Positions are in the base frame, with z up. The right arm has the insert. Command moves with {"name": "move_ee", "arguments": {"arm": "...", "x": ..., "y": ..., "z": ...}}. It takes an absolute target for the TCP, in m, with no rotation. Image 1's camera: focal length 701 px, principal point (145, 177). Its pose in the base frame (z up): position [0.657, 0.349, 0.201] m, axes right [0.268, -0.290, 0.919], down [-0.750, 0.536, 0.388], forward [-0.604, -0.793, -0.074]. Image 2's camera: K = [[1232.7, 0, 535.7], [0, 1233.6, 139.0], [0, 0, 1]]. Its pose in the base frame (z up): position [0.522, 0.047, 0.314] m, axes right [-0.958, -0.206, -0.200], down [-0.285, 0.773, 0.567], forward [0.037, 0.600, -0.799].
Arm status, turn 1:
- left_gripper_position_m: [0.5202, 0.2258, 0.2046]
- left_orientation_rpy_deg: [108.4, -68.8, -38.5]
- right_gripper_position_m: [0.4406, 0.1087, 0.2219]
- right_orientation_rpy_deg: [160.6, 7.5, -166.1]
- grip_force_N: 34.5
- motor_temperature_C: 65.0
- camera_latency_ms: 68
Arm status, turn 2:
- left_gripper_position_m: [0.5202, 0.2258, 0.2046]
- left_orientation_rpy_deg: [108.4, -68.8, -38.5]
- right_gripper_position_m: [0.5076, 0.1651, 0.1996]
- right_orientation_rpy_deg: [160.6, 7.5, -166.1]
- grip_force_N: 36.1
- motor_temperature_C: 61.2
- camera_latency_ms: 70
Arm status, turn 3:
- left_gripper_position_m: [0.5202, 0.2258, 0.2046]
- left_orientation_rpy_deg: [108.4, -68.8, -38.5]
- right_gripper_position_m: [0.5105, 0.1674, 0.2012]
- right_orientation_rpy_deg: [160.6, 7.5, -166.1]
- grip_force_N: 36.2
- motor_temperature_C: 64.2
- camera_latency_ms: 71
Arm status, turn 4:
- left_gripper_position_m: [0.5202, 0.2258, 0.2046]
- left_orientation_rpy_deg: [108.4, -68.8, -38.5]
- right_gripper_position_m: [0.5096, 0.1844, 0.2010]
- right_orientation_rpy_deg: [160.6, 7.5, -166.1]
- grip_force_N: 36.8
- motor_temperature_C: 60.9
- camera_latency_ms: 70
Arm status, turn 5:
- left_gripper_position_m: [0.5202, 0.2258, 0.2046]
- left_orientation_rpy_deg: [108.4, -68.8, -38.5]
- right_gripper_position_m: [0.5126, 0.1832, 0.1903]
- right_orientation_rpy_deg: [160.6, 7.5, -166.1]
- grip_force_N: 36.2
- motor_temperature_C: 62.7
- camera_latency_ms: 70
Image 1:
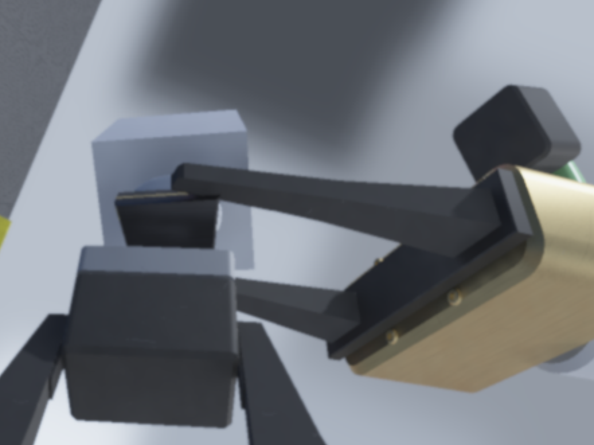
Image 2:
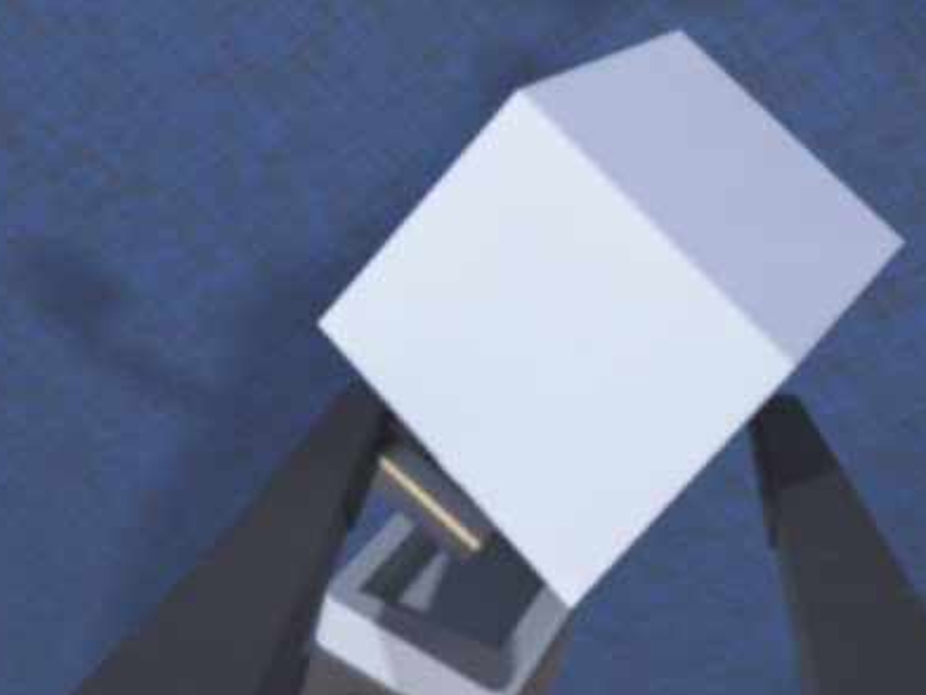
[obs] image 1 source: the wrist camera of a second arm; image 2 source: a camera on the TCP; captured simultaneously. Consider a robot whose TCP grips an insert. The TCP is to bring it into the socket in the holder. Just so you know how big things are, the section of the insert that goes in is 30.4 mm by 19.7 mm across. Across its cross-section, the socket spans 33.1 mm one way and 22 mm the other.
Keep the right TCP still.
{"name": "move_ee", "arguments": {"arm": "right", "x": 0.5126, "y": 0.1832, "z": 0.1903}}
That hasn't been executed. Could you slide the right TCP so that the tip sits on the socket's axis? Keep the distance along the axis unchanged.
{"name": "move_ee", "arguments": {"arm": "right", "x": 0.5065, "y": 0.1834, "z": 0.1894}}
